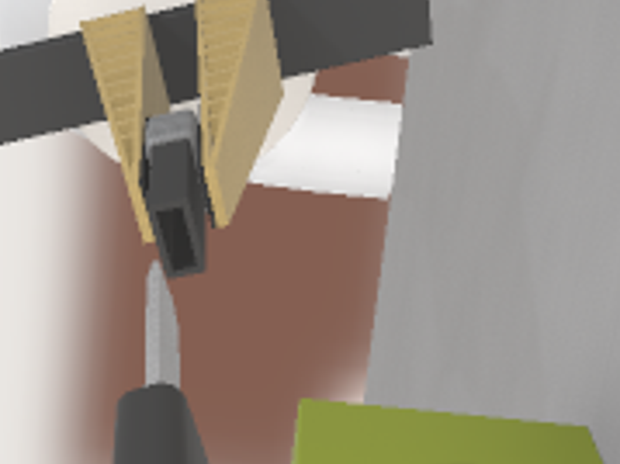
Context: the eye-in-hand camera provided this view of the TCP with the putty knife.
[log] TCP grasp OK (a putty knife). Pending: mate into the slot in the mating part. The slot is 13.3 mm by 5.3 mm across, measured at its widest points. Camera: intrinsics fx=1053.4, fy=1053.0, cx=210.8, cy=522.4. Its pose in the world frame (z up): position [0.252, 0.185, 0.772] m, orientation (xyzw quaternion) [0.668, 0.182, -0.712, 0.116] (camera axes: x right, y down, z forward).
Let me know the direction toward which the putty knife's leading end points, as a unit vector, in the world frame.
[-0.96, 0.24, 0.13]
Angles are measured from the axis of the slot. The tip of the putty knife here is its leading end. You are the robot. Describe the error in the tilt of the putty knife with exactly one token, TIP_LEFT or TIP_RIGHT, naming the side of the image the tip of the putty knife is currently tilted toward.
TIP_LEFT
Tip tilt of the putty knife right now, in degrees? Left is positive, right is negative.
+1.5°
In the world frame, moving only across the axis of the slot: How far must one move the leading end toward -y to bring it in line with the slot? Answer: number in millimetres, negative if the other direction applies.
6
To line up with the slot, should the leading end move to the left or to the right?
Right
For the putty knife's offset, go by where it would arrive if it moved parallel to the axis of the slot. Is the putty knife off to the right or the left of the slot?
It's off to the left.
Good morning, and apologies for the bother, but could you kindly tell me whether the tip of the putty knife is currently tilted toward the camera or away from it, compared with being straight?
Away
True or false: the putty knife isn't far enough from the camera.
True
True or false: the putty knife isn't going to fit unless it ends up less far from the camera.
False
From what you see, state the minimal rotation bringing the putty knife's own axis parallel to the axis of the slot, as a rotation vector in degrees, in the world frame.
[-1, -1, -4]
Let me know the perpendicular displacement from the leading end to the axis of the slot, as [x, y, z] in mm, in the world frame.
[-2.3, -6.5, -2.2]
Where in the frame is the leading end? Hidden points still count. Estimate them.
(162, 282)
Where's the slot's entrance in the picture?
(177, 239)
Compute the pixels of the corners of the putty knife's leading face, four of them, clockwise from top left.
(152, 262), (158, 260), (173, 302), (167, 304)
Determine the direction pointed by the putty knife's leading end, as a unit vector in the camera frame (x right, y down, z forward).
[-0.04, -0.62, 0.78]
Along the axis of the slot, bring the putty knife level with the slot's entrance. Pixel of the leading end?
(166, 207)
